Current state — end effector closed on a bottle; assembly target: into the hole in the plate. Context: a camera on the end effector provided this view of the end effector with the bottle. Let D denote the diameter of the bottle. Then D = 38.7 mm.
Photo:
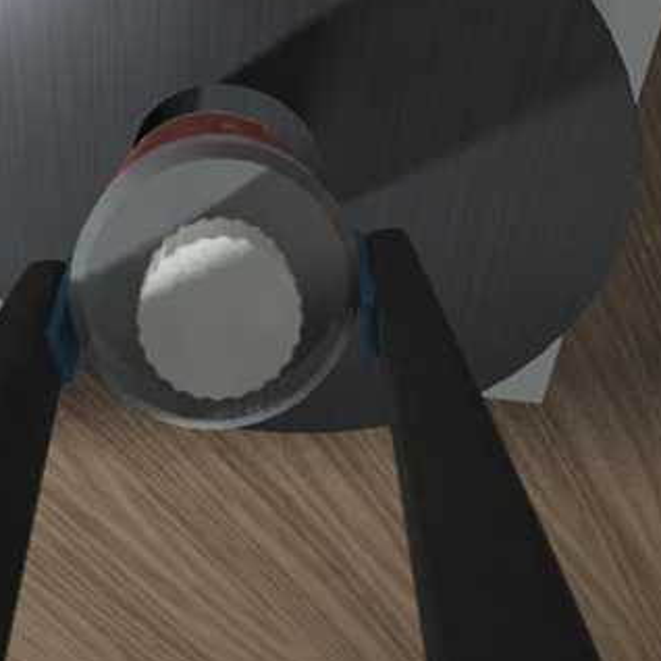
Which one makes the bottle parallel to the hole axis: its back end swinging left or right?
Left
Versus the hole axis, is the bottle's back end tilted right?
Yes
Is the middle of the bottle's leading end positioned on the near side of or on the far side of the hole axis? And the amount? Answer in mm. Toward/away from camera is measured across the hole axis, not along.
4.5 mm to the near side
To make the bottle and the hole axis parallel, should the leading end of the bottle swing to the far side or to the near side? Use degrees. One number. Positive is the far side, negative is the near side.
-28
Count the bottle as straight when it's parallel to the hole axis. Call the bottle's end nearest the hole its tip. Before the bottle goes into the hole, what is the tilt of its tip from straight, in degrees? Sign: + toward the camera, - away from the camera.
-28°
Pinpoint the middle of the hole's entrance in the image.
(226, 168)
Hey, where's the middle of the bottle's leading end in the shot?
(210, 203)
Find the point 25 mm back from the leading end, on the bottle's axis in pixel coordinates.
(213, 228)
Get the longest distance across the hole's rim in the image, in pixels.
191
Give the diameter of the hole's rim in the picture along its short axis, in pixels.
157
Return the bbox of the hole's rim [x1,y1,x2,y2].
[133, 84, 322, 243]
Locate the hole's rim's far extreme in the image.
(208, 240)
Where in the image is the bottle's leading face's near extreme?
(229, 121)
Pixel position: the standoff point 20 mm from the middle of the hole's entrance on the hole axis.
(213, 222)
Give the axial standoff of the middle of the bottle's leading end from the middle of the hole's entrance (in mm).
19.9
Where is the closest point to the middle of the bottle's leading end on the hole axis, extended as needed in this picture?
(213, 221)
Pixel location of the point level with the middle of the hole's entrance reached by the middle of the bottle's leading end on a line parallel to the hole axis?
(224, 151)
